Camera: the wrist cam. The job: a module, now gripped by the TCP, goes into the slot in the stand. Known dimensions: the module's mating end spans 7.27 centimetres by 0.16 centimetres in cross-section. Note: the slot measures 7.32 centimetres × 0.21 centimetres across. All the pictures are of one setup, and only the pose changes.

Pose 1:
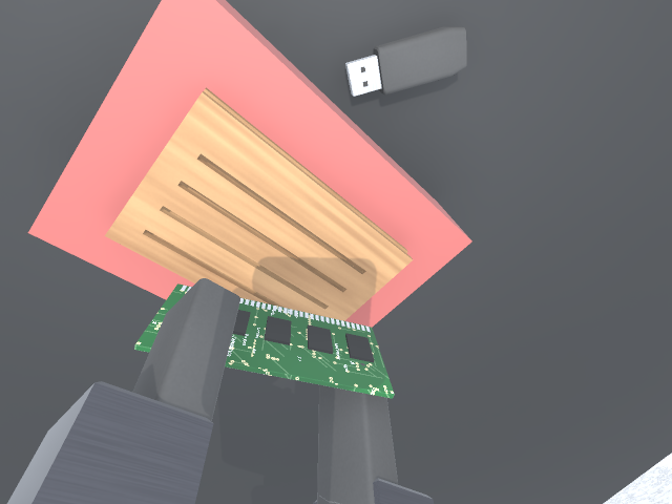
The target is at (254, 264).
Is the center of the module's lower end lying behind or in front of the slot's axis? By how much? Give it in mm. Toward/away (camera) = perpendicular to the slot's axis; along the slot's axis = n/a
12 mm behind
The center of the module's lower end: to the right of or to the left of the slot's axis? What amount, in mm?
9 mm right
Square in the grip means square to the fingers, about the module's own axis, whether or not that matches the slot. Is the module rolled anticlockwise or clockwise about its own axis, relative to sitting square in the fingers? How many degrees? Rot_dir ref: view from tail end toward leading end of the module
24° anticlockwise

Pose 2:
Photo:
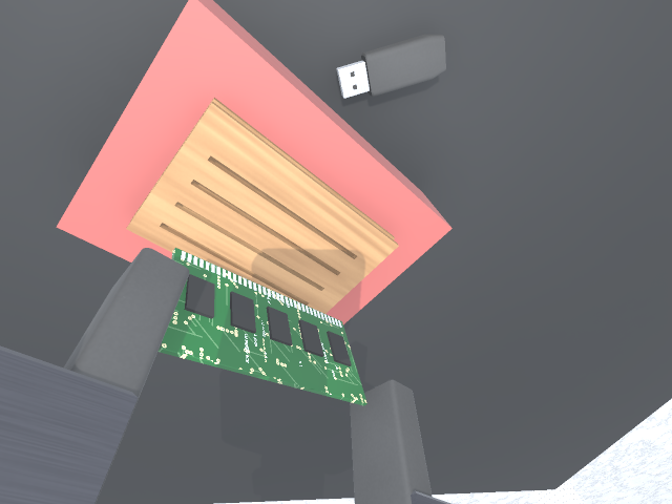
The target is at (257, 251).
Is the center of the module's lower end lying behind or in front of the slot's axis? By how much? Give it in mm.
1 mm in front
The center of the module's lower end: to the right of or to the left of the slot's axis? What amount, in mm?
5 mm right
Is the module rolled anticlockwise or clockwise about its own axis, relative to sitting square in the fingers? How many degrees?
0°

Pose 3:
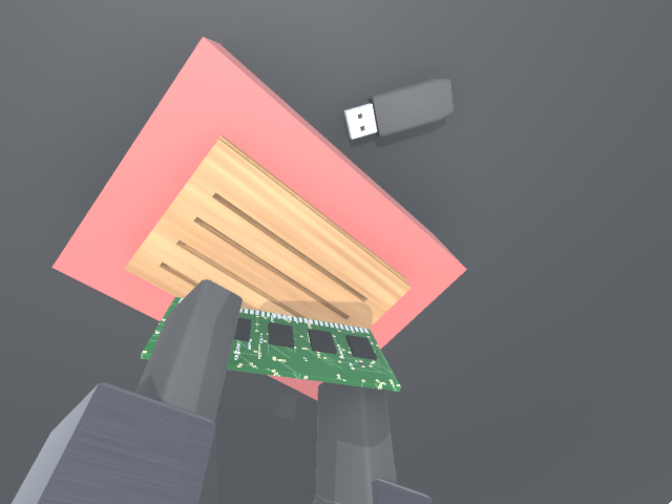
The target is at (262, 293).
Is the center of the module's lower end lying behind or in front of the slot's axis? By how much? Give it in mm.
2 mm behind
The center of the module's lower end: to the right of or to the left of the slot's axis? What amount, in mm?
6 mm right
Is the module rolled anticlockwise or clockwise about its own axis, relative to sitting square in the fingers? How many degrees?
24° anticlockwise

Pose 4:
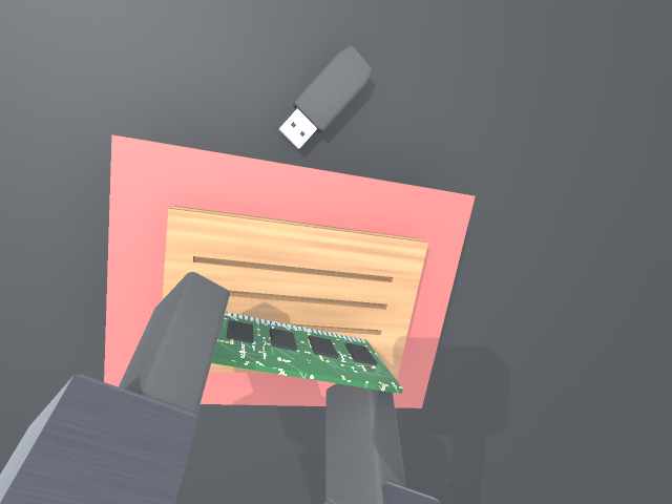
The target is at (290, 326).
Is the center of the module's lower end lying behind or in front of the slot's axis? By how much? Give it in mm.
2 mm in front
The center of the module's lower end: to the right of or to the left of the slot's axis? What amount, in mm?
5 mm left
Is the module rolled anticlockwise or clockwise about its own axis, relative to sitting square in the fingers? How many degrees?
20° anticlockwise

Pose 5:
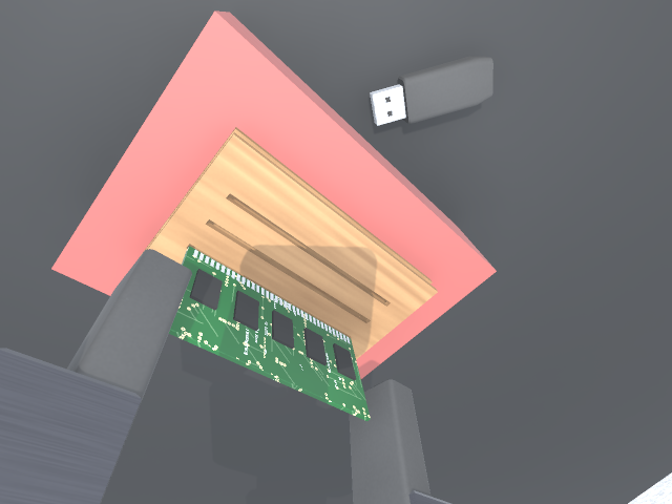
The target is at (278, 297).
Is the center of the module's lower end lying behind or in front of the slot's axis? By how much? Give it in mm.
0 mm
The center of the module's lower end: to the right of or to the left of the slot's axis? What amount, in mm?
0 mm
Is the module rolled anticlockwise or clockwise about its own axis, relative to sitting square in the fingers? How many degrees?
0°

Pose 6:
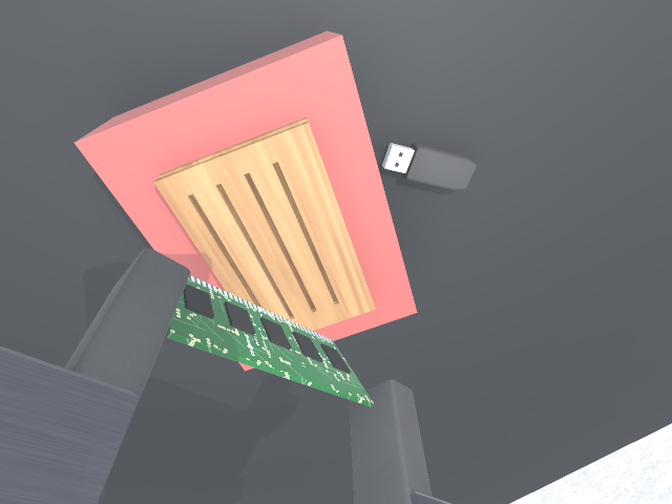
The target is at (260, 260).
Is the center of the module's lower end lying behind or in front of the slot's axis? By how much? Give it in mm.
3 mm behind
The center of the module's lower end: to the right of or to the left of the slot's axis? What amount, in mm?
1 mm right
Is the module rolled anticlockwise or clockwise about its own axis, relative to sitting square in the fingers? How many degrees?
1° anticlockwise

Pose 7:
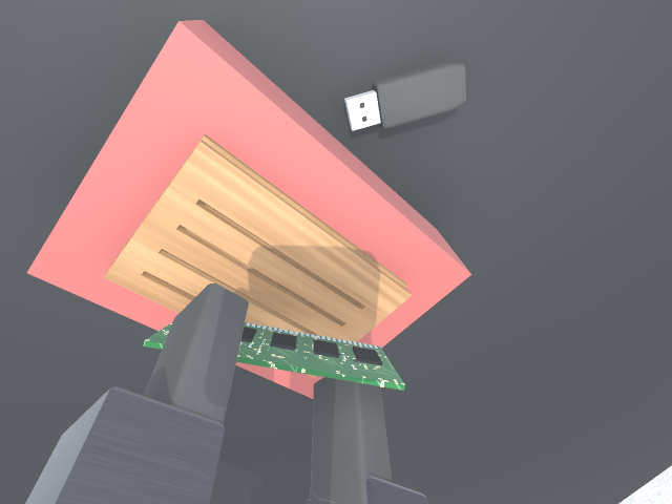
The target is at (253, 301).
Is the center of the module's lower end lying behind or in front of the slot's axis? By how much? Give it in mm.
9 mm behind
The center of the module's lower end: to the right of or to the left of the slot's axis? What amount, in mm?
12 mm right
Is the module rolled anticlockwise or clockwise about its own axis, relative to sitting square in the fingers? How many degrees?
24° anticlockwise

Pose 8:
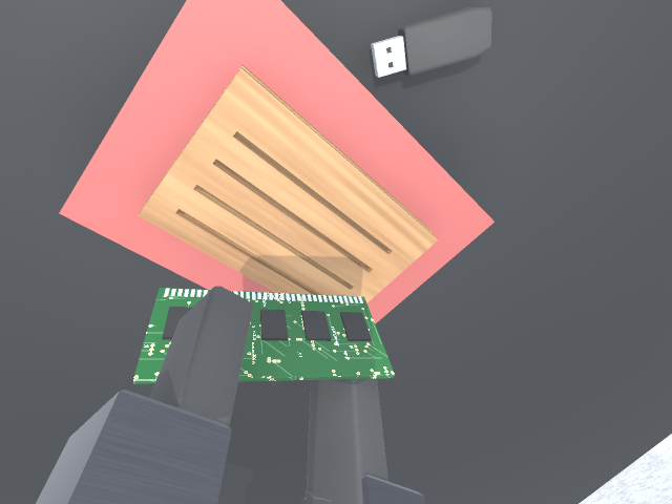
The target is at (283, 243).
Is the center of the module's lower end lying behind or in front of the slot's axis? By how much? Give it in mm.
12 mm behind
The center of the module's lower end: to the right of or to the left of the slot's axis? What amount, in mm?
6 mm left
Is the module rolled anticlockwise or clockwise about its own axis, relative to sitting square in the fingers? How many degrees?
30° anticlockwise
